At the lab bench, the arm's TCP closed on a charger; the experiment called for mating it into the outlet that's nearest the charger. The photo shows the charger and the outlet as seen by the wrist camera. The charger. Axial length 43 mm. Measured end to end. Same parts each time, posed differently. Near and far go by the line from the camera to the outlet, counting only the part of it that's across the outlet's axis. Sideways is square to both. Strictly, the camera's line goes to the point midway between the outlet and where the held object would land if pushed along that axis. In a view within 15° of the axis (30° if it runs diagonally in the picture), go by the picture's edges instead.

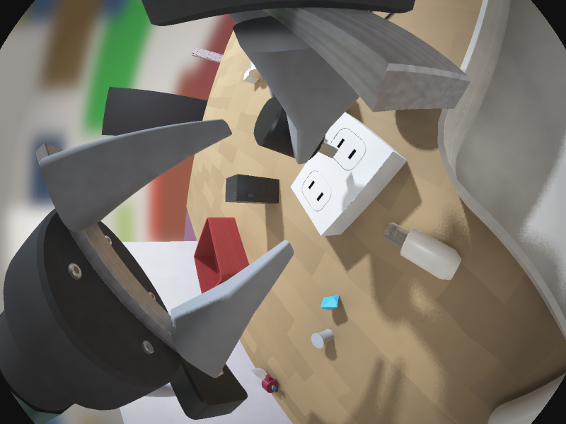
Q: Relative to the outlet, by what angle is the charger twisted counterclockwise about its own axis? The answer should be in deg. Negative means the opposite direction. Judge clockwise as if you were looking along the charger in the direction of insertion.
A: +4
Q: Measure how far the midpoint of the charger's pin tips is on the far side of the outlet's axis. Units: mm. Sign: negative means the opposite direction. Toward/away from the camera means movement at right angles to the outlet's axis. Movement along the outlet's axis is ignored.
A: -2.3
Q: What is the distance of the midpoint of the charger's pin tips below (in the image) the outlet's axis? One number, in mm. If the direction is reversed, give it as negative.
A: +3.8

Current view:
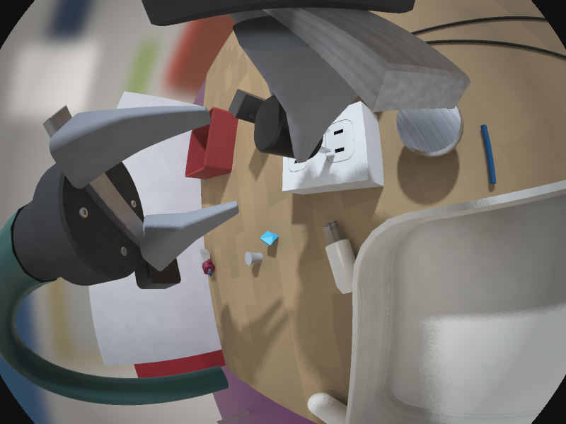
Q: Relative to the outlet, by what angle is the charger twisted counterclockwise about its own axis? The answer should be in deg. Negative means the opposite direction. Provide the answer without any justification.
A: -3
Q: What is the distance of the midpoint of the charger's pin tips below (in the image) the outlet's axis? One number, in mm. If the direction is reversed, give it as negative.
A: +3.7

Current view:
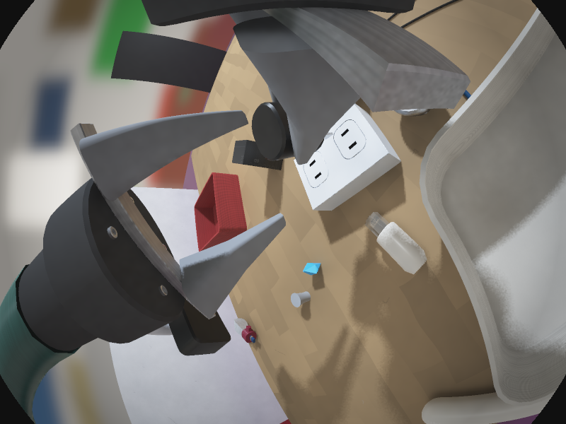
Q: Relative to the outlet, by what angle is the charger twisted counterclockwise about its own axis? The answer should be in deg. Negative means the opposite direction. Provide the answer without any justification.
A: -14
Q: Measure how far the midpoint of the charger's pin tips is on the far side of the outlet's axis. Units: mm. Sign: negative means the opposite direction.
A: -2.3

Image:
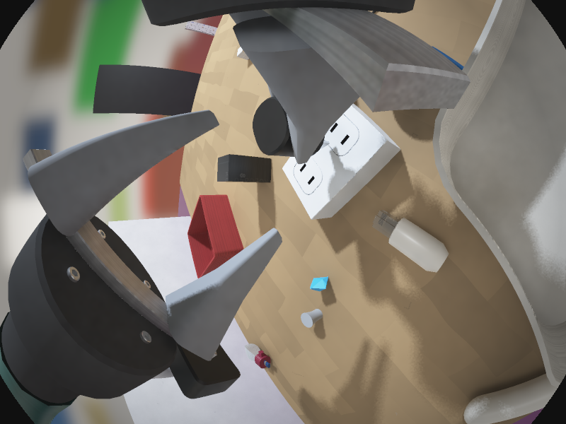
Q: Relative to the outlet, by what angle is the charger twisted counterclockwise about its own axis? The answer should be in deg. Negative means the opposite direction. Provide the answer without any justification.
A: -19
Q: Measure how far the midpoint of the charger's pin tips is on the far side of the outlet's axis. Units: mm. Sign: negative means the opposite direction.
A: +4.3
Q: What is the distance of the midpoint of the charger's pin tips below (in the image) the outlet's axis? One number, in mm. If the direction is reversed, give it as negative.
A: +5.5

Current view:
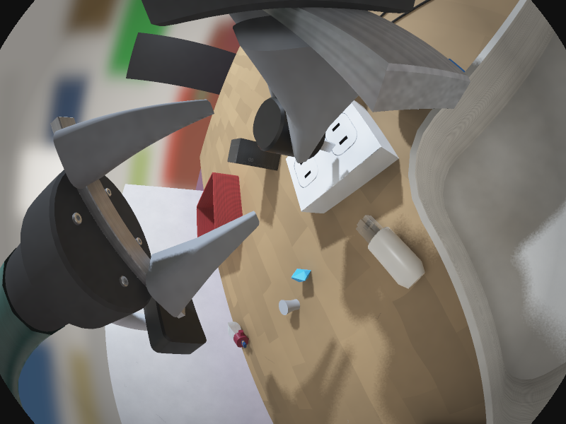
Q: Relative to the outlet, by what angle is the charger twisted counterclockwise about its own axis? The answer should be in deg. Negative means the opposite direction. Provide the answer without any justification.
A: +9
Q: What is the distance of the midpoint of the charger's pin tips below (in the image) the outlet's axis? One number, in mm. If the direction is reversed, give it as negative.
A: +8.0

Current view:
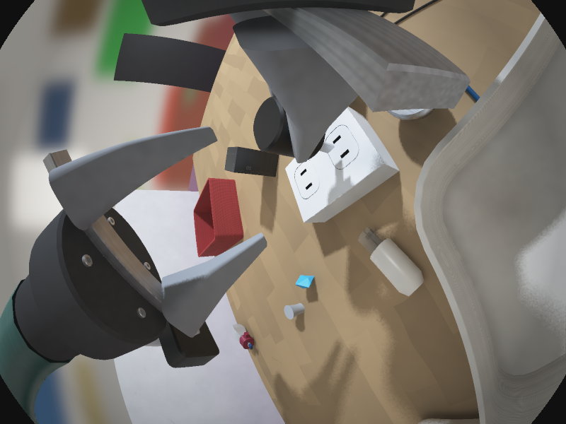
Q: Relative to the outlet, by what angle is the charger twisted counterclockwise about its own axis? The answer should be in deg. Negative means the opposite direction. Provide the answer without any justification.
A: 0
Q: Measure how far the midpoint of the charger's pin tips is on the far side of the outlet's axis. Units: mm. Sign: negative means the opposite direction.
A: 0.0
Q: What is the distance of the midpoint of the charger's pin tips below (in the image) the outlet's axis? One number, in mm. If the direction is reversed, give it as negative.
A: 0.0
